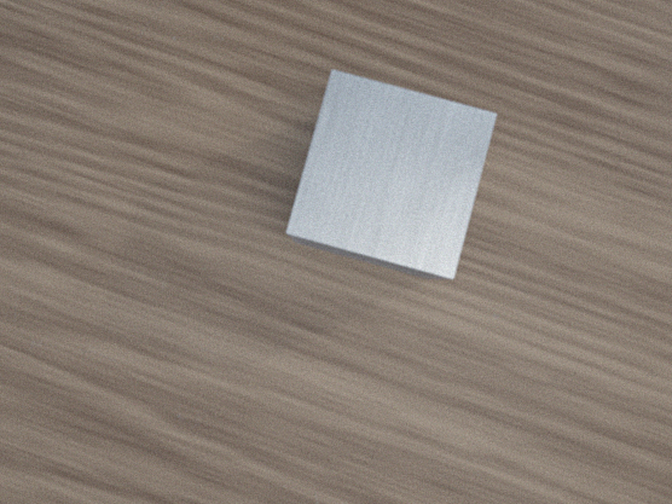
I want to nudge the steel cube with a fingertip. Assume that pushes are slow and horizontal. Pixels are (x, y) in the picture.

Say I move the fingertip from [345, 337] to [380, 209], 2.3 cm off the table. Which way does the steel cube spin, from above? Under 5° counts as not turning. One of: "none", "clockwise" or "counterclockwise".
none

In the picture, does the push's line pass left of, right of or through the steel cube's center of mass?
Through it

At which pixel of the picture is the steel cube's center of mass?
[385, 184]
